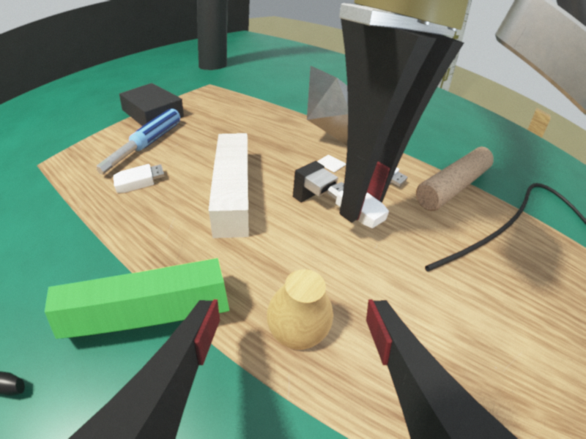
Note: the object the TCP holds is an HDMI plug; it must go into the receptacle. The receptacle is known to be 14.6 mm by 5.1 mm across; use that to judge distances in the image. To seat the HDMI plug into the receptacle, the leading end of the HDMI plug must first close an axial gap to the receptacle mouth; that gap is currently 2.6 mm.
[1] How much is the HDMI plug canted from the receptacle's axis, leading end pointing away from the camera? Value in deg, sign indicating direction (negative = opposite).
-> 3.0
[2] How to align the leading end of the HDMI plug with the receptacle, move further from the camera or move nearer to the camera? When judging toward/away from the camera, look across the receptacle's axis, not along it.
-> nearer
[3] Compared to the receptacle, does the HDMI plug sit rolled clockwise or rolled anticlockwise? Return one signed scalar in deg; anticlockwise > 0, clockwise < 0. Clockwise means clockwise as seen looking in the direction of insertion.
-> -2.3
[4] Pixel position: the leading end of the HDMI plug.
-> [335, 186]
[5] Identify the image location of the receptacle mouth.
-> [328, 186]
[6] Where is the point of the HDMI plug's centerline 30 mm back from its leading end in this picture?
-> [370, 212]
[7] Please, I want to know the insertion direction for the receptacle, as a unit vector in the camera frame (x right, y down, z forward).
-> [-0.68, -0.53, 0.50]
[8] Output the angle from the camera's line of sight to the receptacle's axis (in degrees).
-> 61.9 degrees
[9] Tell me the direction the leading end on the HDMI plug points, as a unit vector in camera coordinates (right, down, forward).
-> [-0.64, -0.56, 0.54]
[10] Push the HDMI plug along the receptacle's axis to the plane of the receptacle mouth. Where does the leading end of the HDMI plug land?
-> [332, 184]
